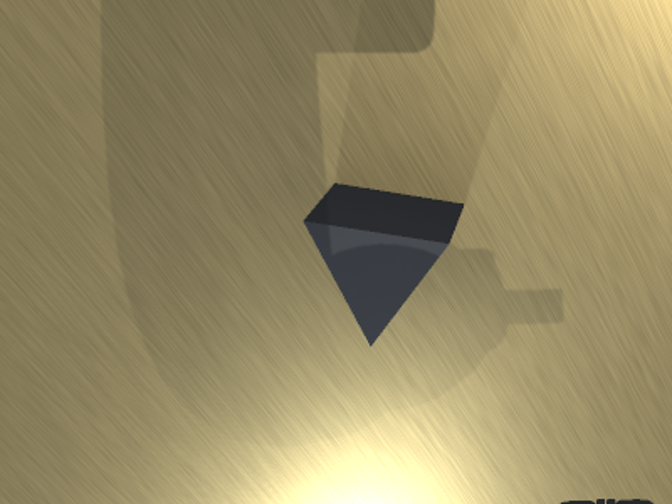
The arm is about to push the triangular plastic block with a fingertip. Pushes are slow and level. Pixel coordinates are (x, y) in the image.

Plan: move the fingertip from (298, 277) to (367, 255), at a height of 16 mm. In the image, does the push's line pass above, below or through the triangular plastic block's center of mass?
Through it

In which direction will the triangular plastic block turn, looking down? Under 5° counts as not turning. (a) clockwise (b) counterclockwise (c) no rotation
c
